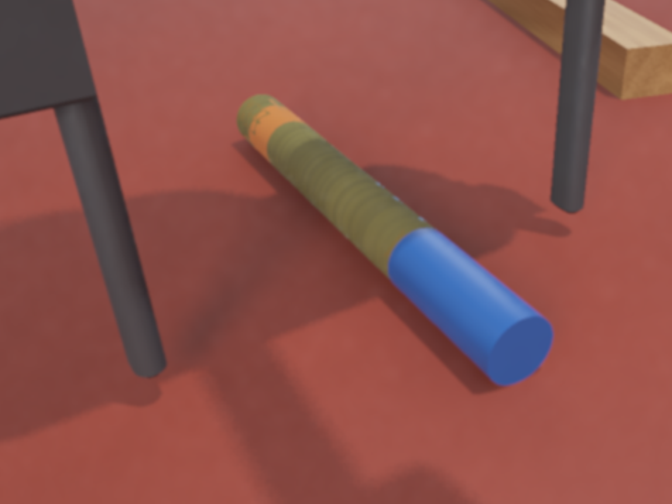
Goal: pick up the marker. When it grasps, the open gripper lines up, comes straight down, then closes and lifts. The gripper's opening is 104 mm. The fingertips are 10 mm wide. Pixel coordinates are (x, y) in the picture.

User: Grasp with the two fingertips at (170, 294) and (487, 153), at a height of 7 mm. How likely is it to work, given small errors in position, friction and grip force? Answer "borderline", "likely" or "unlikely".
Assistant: borderline
